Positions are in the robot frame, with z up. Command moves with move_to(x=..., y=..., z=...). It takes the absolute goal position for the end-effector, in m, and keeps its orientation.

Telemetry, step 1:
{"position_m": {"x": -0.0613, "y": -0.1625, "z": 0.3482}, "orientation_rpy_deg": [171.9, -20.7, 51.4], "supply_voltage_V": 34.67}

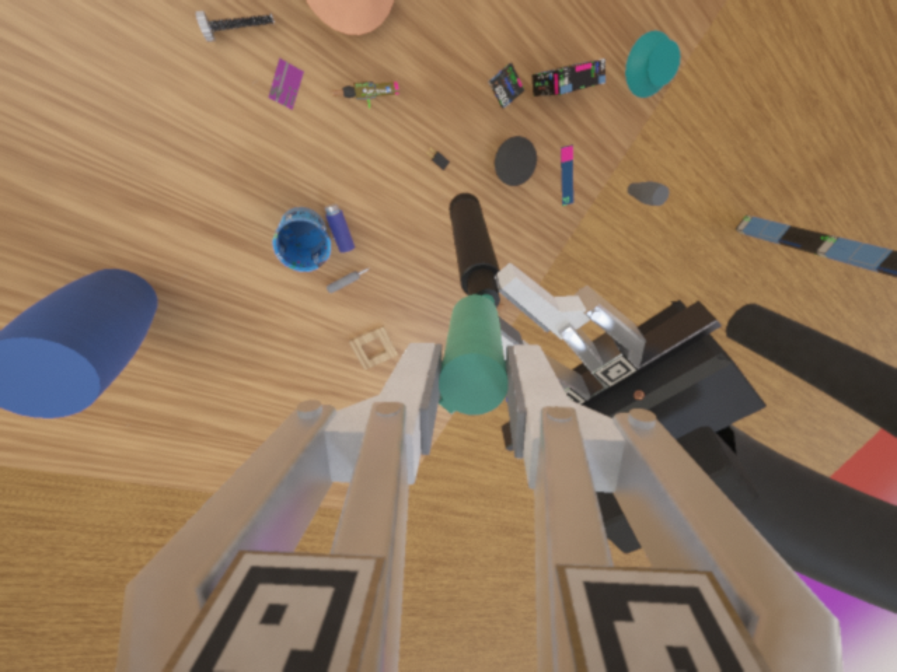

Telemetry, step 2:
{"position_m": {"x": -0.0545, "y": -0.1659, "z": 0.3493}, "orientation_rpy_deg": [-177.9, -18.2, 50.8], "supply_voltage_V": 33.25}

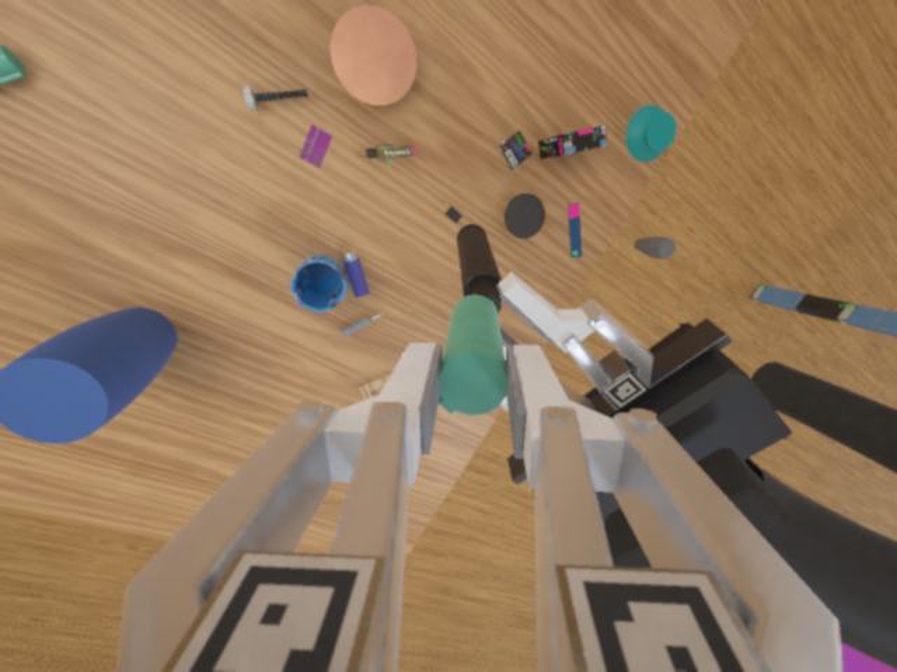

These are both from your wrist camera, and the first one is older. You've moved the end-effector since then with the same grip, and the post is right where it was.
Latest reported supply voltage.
33.25 V
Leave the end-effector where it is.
move_to(x=-0.0545, y=-0.1659, z=0.3493)
